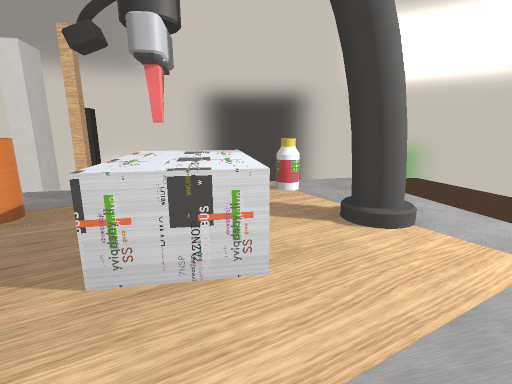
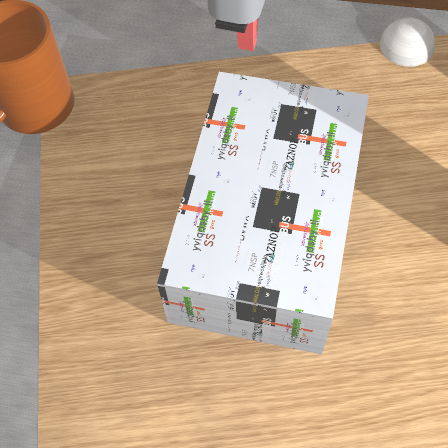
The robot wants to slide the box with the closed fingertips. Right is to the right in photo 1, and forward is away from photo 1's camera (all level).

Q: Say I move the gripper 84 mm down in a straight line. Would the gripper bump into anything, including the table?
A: Yes
